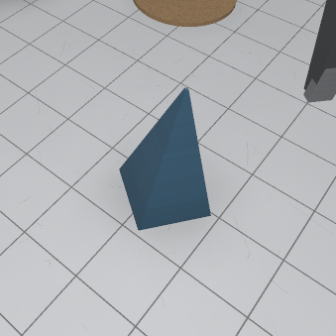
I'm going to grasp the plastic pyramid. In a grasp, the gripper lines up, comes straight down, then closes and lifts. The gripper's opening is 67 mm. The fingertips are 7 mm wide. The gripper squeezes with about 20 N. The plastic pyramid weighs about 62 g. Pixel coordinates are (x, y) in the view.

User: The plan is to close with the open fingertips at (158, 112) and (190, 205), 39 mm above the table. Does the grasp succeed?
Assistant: Yes.
